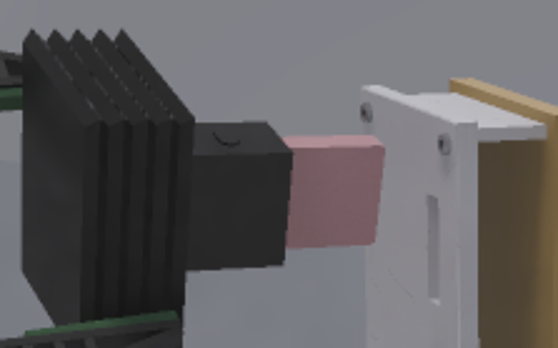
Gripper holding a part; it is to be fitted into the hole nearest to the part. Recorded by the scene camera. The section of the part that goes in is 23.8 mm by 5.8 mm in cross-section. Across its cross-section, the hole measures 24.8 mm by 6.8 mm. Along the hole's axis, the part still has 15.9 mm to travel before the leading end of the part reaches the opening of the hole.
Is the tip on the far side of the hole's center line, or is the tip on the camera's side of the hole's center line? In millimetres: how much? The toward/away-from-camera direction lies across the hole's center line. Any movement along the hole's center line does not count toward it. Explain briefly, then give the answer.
Tip at [375, 190], hole at [433, 249]
Gap along the axis ≈ 15.9 mm
Pushed straight in, it lands at [441, 186]
Its miss has a component of 13.4 px towards the camera
Scale that way ≈ 1.64 px/mm
Offset = 13.4 / 1.64 = 8.2 mm
=> Camera's side, 8.2 mm

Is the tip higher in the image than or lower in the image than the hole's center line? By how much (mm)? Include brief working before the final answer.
Tip at [375, 190], hole at [433, 249]
Gap along the axis ≈ 15.9 mm
Pushed straight in, it lands at [441, 186]
Its miss has a component of 62.9 px up in the image
Scale that way ≈ 4.45 px/mm
Offset = 62.9 / 4.45 = 14.1 mm
=> Higher, 14.1 mm

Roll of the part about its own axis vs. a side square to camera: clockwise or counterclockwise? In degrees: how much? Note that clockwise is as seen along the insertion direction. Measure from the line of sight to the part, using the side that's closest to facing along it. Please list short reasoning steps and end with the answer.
Across its tip, its midline runs from [370, 236] to [380, 142]
Square to the camera, that would run from [379, 241] to [372, 138]
So it's rolled about 25° clockwise
=> Clockwise, 25 degrees

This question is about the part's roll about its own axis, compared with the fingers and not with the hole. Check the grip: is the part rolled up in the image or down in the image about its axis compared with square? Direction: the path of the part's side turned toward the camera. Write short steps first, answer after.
Across its tip, its midline runs from [370, 236] to [380, 142]
Square in the fingers, that would run from [361, 219] to [390, 159]
So it's rolled about 30° up in the image
=> Up

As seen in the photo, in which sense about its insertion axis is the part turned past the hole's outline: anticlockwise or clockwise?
clockwise

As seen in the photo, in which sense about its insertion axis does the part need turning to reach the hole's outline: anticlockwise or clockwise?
anticlockwise

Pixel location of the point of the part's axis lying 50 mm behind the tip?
[158, 198]

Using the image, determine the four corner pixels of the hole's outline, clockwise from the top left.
[427, 193], [438, 198], [439, 305], [428, 299]

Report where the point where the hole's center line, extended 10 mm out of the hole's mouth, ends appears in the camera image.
[393, 252]

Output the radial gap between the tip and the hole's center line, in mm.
16.3 mm
